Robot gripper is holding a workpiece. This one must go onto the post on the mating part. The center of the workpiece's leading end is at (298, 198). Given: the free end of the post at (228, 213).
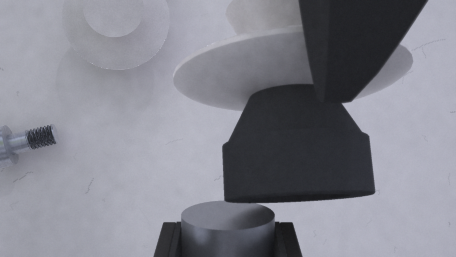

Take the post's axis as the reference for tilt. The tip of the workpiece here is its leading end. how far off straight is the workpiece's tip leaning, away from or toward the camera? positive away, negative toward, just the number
-20°
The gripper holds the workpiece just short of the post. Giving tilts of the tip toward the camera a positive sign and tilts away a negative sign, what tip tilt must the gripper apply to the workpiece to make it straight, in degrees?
-20°
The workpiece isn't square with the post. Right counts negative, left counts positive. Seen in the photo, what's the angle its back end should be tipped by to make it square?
-4°
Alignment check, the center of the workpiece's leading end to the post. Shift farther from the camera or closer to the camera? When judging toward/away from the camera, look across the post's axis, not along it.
farther
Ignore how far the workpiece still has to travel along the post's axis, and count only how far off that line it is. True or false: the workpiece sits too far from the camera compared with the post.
False
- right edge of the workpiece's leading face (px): (373, 194)
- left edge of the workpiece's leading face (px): (224, 201)
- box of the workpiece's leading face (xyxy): [224, 191, 375, 203]
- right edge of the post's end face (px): (274, 214)
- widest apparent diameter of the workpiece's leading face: 150 px
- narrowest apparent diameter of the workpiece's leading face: 9 px
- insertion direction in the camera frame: [0.00, 0.99, 0.13]
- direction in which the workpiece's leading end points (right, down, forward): [0.04, 0.98, -0.21]
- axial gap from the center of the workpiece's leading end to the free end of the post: 6 mm
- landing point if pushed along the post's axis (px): (297, 222)
